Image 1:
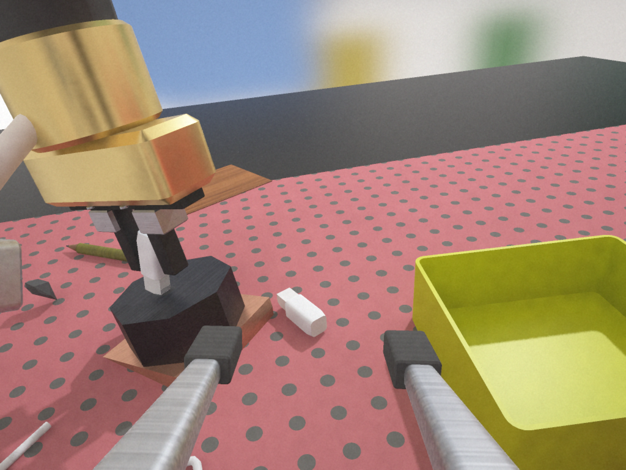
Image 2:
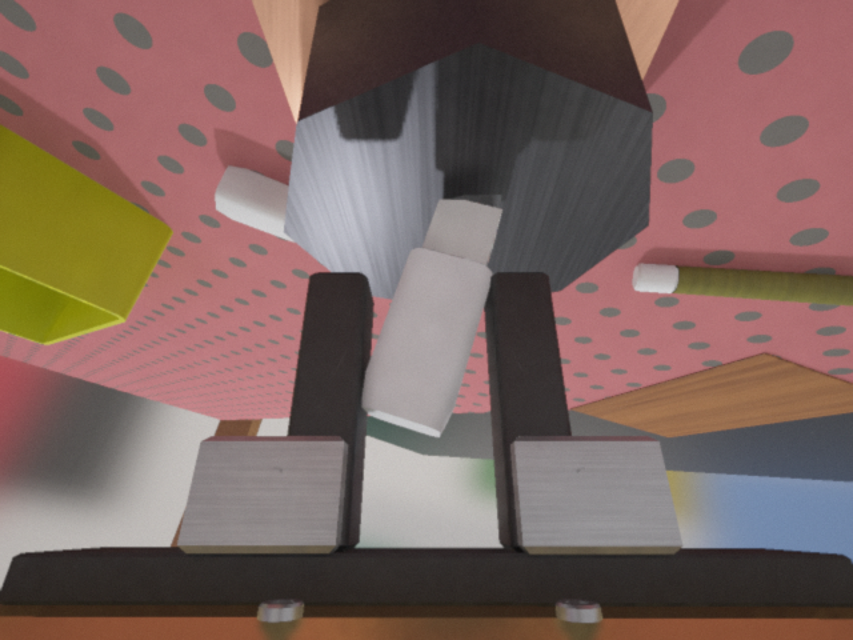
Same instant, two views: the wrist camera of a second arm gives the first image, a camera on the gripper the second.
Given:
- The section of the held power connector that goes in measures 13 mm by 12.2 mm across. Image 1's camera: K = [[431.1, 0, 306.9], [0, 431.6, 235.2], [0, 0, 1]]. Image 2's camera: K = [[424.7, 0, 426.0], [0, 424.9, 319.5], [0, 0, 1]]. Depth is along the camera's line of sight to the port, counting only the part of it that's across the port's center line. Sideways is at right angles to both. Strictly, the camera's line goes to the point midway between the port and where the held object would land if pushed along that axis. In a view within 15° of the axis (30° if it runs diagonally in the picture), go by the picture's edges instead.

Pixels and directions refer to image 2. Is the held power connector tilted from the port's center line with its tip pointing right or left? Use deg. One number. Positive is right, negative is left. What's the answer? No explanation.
18
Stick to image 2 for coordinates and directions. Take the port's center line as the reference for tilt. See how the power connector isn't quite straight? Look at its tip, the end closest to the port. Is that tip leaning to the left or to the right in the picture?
Right
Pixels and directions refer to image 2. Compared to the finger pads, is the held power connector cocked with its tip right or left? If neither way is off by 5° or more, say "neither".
Right
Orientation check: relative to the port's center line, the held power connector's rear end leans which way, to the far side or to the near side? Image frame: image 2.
Far side
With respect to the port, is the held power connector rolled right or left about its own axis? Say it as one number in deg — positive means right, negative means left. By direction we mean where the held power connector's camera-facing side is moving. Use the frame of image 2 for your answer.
1
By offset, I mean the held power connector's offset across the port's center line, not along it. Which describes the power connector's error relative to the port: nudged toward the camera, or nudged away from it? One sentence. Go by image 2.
It's nudged toward the camera.
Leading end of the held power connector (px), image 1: (159, 288)
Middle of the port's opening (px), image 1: (165, 290)
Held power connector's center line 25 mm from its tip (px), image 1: (155, 257)
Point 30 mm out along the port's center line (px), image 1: (148, 253)
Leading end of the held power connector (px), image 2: (468, 218)
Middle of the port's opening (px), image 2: (468, 214)
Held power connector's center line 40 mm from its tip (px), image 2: (409, 397)
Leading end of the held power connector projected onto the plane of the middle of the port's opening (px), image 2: (467, 202)
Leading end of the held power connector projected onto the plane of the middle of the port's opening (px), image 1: (161, 293)
